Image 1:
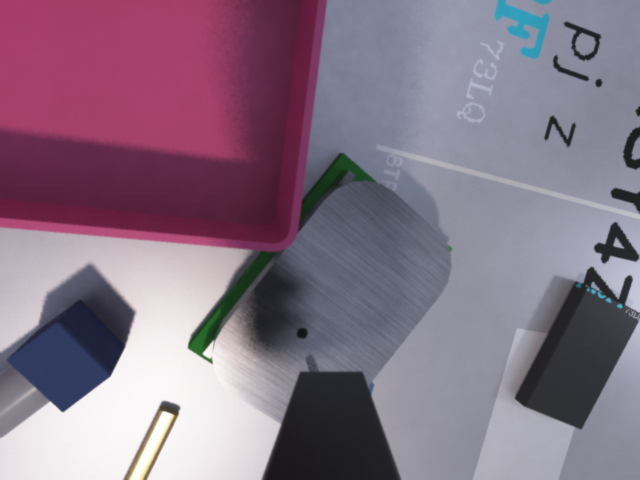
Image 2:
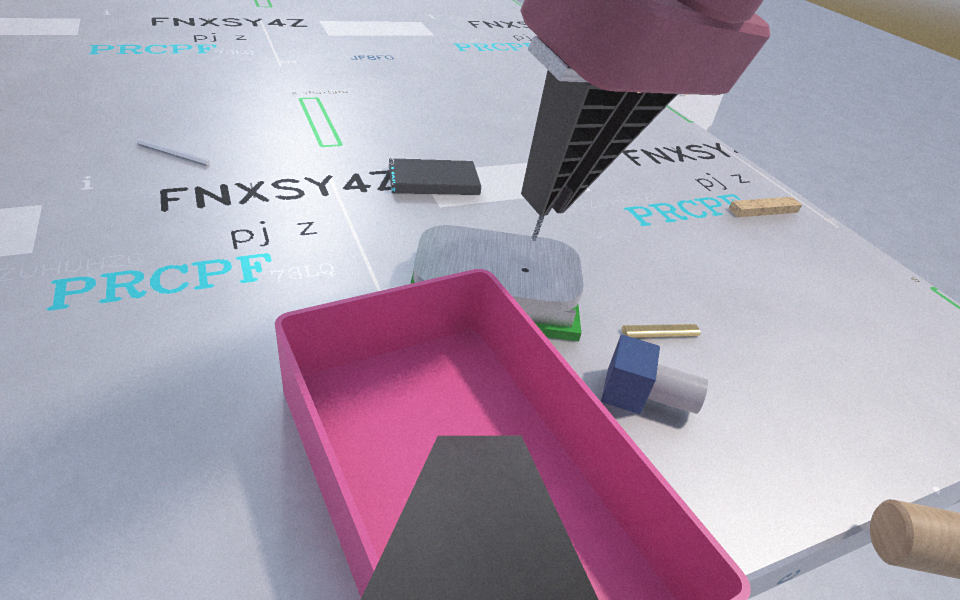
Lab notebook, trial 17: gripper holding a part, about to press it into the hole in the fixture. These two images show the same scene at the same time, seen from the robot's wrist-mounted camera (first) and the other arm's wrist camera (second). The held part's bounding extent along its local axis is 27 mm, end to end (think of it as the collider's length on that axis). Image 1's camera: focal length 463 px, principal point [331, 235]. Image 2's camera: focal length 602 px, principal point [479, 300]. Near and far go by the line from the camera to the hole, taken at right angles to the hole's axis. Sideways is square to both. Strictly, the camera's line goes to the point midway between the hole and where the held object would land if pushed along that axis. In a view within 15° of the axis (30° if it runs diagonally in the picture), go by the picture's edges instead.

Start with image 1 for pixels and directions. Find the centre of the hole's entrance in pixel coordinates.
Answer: [302, 333]

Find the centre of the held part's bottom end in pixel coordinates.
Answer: [309, 357]

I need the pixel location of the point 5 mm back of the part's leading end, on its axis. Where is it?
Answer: [312, 367]

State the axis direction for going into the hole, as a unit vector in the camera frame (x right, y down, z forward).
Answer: [-0.23, -0.16, 0.96]

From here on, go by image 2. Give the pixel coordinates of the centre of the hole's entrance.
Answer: [525, 269]

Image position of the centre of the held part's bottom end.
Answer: [533, 239]

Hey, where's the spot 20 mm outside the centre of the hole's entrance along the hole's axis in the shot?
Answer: [532, 238]

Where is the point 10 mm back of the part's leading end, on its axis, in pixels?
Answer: [539, 222]

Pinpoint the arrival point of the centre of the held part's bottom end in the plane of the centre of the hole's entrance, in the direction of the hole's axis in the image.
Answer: [526, 270]

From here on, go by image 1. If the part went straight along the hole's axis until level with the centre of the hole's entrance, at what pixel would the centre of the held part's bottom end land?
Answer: [299, 334]

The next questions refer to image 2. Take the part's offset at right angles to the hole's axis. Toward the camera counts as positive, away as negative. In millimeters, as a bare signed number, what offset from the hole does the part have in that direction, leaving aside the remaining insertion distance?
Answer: 0.7

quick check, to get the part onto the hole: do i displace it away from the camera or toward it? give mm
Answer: away from the camera, 0.7 mm

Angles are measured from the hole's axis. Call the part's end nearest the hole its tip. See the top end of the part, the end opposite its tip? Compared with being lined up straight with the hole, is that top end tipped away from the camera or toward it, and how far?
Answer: Away from the camera, 7 degrees.

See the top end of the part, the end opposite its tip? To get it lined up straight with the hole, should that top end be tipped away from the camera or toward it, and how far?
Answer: Toward the camera, 7 degrees.
